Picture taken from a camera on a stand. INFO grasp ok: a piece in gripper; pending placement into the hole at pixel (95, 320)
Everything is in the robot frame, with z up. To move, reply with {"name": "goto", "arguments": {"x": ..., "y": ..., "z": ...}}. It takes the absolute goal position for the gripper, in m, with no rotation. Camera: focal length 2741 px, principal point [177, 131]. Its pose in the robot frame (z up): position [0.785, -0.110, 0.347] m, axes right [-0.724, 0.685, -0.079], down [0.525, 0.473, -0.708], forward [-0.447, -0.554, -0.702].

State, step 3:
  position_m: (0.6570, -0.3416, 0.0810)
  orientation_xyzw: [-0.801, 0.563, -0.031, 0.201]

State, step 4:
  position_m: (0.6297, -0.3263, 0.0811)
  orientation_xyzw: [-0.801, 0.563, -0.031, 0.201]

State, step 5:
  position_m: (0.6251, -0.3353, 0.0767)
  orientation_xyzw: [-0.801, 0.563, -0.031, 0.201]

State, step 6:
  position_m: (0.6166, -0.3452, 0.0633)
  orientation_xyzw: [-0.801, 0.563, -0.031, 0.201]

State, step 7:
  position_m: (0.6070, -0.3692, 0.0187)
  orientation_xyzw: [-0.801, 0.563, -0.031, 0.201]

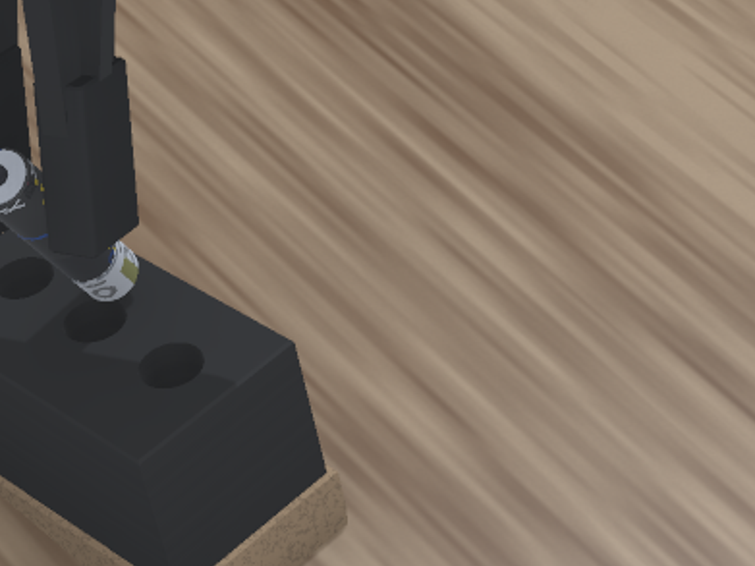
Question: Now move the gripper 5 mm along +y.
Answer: {"name": "goto", "arguments": {"x": 0.6070, "y": -0.3642, "z": 0.0187}}
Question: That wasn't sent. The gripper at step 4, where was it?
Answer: (0.6297, -0.3263, 0.0811)
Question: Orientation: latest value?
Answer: [-0.801, 0.563, -0.031, 0.201]
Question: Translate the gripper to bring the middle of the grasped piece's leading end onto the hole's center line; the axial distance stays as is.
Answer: {"name": "goto", "arguments": {"x": 0.6143, "y": -0.3669, "z": 0.0192}}
